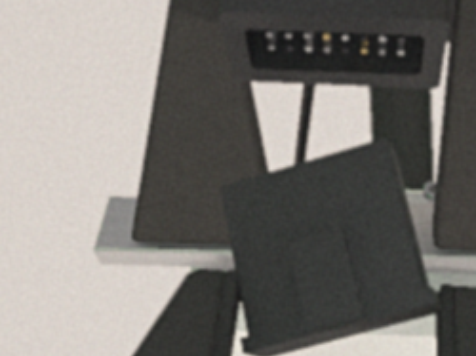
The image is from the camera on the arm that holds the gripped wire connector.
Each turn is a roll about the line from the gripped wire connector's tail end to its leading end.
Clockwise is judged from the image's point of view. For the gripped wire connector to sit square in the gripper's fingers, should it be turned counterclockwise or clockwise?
clockwise
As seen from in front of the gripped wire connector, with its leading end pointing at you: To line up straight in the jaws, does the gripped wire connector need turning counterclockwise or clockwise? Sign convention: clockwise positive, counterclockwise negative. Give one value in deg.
-14.6
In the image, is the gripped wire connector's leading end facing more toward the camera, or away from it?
away
